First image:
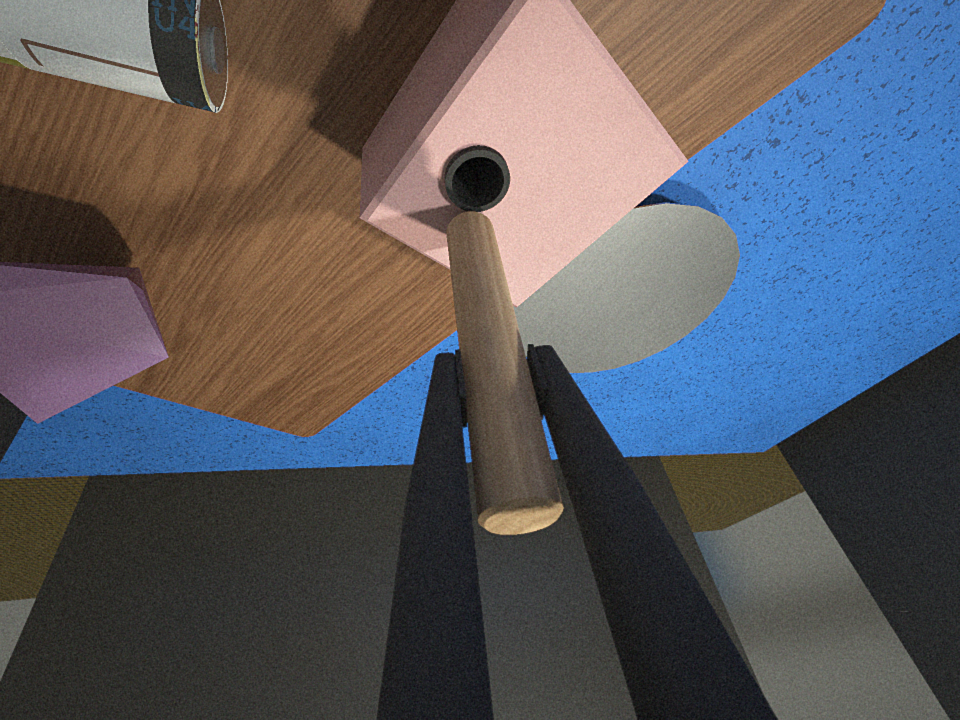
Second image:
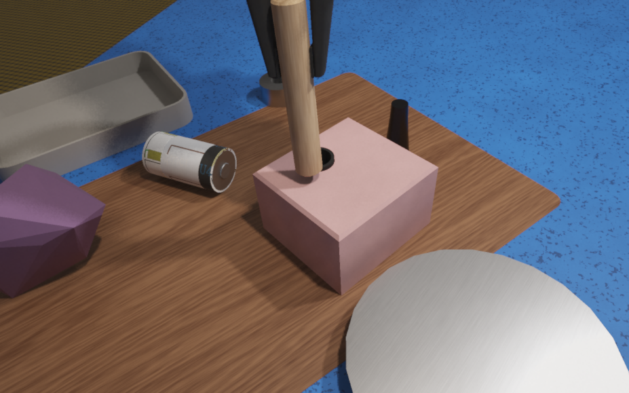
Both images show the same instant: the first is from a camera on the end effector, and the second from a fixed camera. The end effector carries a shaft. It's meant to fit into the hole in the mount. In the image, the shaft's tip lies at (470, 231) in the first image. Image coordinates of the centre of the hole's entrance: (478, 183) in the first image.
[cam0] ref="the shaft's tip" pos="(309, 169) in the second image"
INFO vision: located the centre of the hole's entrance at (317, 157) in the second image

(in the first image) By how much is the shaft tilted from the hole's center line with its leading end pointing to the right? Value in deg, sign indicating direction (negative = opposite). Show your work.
Leading end at (470, 231)
50 mm back along its center line: (489, 339)
If it were straight, that would be at (495, 346)
The difference has a component of 4.0 px to the left
At about 3.88 px/mm, that's 4.0 / 3.88 = 1.0 mm
Its tail end leans asin(1.0 / 50) = 1° that way, so its leading end points to the right
So: 1
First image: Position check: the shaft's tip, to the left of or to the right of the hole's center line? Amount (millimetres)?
Left, 6.3 mm
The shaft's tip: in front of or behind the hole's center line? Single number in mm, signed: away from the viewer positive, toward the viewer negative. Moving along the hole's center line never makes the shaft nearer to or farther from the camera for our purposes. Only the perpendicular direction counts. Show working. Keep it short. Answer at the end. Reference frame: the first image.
The first image: leading end at (470, 231), hole at (478, 183)
The second image: leading end at (309, 169), hole at (317, 157)
Let g be the gap along the axis, d the offset away from the first image's camera, and s the offset to the right in the first image
s ≈ -6.3 mm
In the first image it looks 13.6 mm out along the axis: 0.51 g + 0.86 d + 0.04 s = 13.6
In the second image it looks -6.5 mm out along the axis: 0.78 g - 0.63 d + 0.03 s = -6.5
Solving: g = 3.3 mm, d = 14.1 mm
So: 14.1
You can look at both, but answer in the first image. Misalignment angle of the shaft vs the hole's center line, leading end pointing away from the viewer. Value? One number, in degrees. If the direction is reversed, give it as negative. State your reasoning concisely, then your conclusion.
If it were straight, the shaft would be seen about 36° from end-on
It's seen about 32° from end-on
Its tail end leans 36 - 32 = 4° toward the viewer, so its leading end points away from the viewer
So: 4
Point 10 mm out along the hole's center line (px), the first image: (483, 201)
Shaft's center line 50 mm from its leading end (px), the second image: (299, 91)
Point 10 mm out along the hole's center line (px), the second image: (316, 144)
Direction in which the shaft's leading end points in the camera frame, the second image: [0.09, 0.77, 0.64]
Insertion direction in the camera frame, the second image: [0.07, 0.72, 0.69]
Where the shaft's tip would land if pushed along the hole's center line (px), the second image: (309, 173)
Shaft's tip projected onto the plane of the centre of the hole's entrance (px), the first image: (468, 225)
